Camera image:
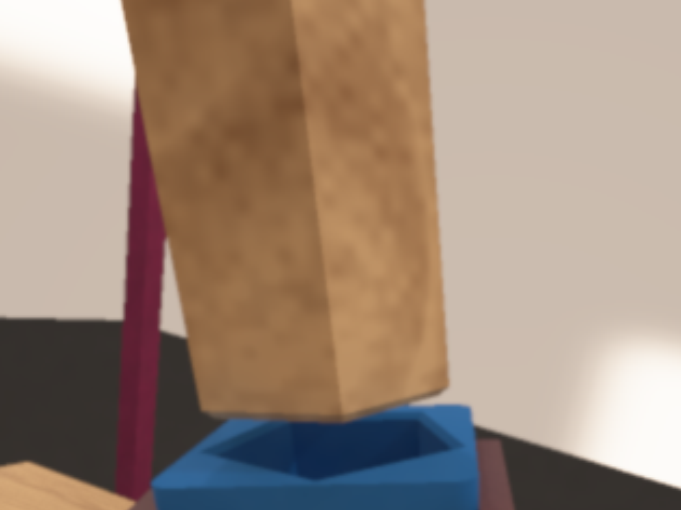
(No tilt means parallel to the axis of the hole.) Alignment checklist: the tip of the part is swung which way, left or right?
right

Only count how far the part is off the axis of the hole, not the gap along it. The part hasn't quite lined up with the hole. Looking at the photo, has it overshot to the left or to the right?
It has overshot to the left.

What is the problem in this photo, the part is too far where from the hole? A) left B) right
A

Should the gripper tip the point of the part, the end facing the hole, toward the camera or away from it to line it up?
Away from it

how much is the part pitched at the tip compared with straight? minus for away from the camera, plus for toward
+2°

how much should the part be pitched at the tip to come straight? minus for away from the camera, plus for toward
-2°
